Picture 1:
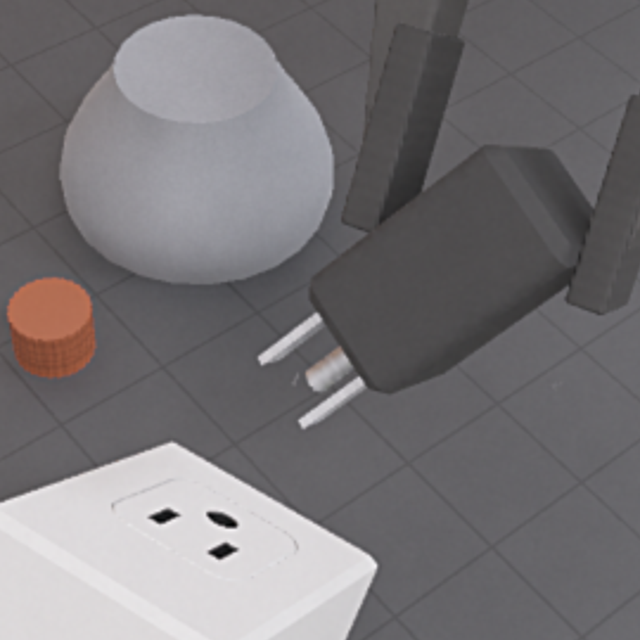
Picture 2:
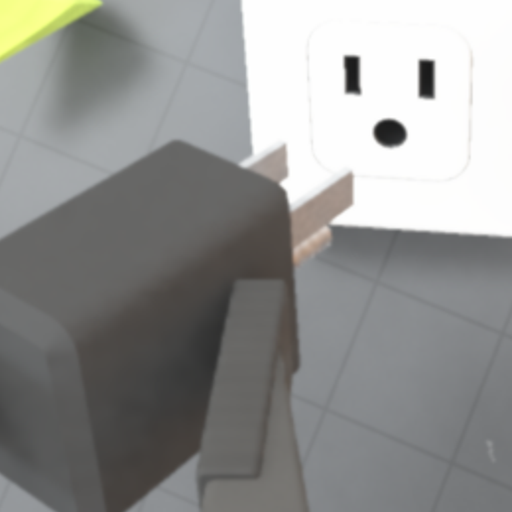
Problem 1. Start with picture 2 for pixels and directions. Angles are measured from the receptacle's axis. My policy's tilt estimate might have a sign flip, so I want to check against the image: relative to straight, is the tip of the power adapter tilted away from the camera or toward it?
The tip is tilted toward the camera.
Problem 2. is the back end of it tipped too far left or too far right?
left
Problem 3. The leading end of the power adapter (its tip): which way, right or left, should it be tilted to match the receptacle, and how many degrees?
Left, 28°
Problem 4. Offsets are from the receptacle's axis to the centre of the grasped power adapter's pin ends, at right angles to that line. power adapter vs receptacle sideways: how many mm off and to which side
6.1 mm, left
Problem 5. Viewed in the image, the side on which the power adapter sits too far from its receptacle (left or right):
Left
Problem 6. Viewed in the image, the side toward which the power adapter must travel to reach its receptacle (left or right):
Right
